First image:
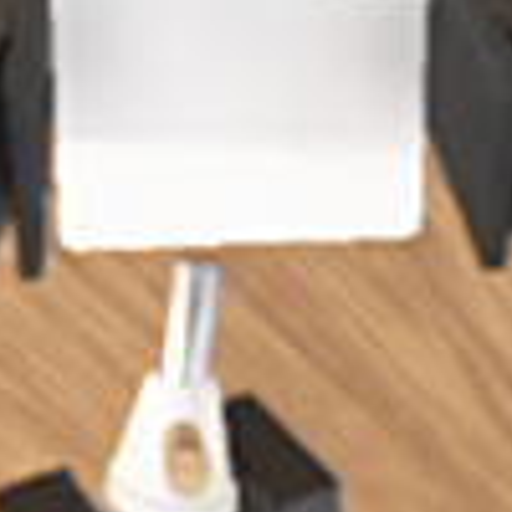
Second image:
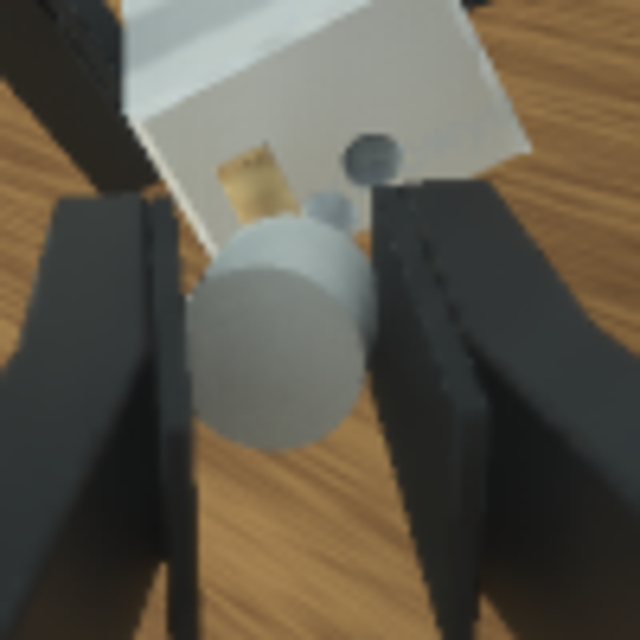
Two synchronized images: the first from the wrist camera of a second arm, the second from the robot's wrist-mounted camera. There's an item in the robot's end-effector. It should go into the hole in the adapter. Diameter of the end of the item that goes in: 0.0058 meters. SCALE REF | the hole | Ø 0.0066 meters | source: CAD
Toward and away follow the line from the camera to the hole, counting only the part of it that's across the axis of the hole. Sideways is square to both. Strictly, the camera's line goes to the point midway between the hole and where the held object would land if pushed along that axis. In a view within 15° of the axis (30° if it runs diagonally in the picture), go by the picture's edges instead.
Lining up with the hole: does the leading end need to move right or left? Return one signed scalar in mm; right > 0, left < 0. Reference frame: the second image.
6.2

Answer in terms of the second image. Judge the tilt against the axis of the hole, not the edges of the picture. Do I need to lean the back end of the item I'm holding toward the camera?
No.

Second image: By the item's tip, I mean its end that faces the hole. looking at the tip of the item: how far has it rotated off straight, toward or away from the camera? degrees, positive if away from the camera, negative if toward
+13°

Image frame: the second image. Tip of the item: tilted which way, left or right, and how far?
11° to the right

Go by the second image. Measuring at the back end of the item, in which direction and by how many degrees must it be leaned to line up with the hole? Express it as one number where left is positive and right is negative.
-11°

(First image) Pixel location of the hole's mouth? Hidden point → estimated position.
x=244, y=165

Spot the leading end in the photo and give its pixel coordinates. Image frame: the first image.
x=196, y=260

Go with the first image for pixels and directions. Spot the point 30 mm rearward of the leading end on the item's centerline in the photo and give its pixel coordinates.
x=168, y=506

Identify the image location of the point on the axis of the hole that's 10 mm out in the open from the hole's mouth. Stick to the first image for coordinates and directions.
x=245, y=240

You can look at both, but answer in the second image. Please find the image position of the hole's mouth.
x=372, y=161

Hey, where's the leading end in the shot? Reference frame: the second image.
x=329, y=217

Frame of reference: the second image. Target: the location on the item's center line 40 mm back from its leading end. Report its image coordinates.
x=267, y=355

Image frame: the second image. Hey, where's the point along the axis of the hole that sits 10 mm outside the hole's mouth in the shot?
x=386, y=198

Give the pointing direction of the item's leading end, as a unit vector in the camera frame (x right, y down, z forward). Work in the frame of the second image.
[0.24, -0.26, 0.93]

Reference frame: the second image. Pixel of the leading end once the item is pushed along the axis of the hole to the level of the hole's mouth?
x=316, y=173

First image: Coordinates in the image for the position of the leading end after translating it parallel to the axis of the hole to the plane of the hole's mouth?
x=195, y=174

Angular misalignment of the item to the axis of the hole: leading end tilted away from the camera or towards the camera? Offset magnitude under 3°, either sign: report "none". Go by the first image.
Away

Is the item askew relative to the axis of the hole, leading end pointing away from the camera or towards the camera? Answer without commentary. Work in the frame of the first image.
Away
